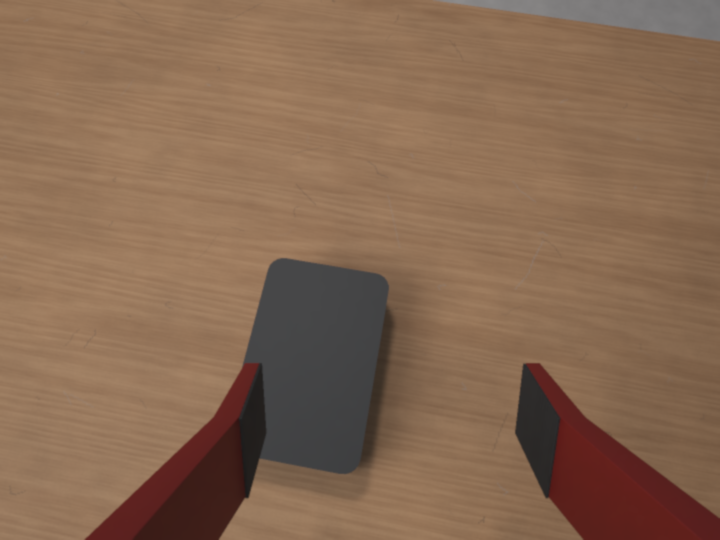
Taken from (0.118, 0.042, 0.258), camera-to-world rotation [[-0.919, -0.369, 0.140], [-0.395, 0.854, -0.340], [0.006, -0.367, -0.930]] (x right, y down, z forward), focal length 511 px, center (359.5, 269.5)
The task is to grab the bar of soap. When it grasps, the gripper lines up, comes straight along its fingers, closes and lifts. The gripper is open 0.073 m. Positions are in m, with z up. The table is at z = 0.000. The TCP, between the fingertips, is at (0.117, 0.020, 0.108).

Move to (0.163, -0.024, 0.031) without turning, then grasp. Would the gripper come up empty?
No.
